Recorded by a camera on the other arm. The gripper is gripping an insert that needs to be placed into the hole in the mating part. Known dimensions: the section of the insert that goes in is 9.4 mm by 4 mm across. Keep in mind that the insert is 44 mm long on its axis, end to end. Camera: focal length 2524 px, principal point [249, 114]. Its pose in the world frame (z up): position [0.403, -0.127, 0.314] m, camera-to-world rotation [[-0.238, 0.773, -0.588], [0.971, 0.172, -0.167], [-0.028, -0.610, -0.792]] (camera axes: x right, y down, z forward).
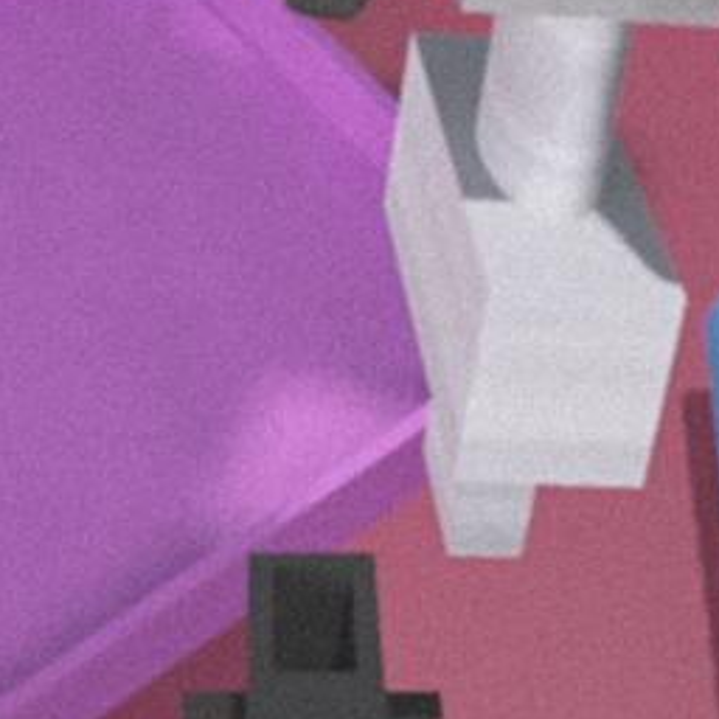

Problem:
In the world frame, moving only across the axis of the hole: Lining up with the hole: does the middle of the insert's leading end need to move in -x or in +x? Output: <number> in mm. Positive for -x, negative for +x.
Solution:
-10
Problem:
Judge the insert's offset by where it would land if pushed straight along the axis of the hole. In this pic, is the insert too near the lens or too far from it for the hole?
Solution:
Too far
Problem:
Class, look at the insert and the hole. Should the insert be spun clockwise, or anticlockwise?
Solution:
clockwise
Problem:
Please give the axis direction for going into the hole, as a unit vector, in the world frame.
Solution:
[0.47, 0.09, -0.88]
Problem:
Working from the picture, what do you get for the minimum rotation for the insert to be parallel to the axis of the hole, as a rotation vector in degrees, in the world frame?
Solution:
[7, -4, 3]
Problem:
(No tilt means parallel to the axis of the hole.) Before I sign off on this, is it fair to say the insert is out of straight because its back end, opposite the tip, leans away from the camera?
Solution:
No
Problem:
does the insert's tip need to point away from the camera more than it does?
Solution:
no
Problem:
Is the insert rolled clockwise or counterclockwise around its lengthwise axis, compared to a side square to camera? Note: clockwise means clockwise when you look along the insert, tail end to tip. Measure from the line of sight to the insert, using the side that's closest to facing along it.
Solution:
Counterclockwise
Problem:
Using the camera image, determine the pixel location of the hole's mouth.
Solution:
[313, 617]
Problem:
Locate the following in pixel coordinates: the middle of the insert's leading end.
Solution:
[470, 504]
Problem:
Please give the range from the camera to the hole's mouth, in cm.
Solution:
13.8 cm
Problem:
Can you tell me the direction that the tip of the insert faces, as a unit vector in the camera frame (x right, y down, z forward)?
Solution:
[-0.11, 0.87, 0.48]
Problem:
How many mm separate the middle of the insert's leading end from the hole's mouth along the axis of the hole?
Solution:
1 mm
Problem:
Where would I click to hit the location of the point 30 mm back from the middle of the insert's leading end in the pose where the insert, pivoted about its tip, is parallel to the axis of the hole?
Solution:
[490, 10]
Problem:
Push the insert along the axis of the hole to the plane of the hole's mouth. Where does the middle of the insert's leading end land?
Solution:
[469, 526]
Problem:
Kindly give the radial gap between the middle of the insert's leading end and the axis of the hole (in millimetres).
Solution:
13 mm
